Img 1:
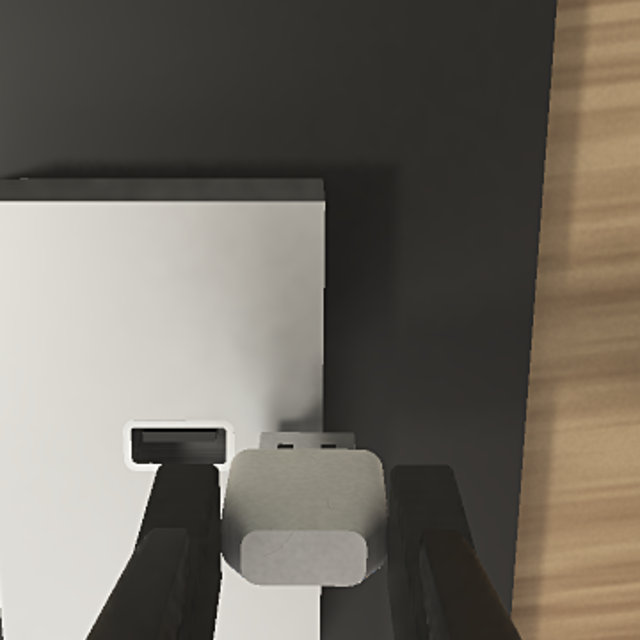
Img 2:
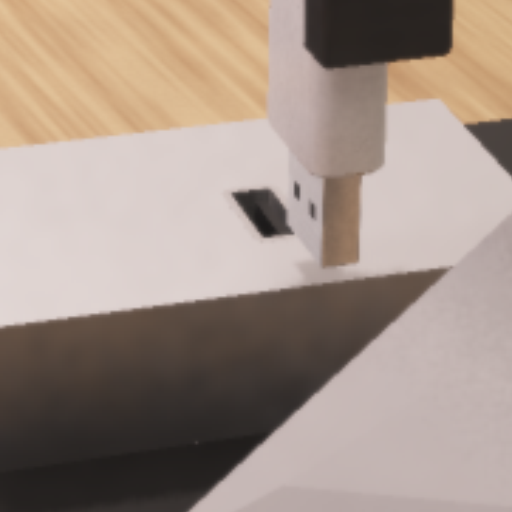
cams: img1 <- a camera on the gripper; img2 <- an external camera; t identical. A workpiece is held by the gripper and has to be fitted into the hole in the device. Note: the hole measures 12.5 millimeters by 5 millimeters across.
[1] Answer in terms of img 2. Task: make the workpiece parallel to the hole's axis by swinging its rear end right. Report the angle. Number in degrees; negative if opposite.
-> 0
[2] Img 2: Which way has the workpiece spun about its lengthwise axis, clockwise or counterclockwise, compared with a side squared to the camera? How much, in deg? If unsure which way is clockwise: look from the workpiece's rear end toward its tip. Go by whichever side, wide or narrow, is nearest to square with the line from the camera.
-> counterclockwise, 20°
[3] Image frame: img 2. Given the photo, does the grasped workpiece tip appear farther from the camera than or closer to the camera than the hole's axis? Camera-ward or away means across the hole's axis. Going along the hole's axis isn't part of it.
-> closer
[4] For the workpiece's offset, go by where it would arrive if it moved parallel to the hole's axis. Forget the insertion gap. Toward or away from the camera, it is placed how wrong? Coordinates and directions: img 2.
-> Too much toward the camera
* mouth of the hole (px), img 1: [179, 445]
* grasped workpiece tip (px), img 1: [307, 448]
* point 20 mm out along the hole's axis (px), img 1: [165, 501]
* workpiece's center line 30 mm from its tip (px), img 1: [304, 541]
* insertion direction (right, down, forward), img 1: [0.02, -0.41, 0.91]
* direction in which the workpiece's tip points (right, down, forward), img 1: [0.04, -0.41, 0.91]
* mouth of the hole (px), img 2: [266, 212]
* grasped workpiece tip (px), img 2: [322, 244]
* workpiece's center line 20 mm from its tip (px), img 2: [326, 77]
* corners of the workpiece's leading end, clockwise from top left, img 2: [286, 224], [323, 219], [359, 264], [321, 269]
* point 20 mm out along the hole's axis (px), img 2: [269, 53]
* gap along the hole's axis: 3.9 mm
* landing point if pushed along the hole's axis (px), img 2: [321, 275]
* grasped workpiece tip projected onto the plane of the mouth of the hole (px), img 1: [307, 438]
